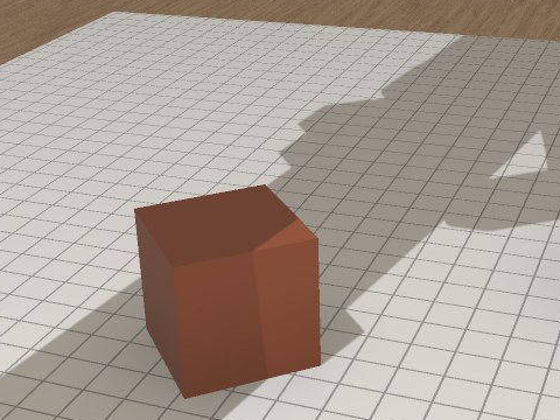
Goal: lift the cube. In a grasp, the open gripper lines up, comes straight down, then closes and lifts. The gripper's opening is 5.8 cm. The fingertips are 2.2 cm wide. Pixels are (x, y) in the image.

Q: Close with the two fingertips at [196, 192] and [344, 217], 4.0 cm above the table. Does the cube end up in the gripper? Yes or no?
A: No
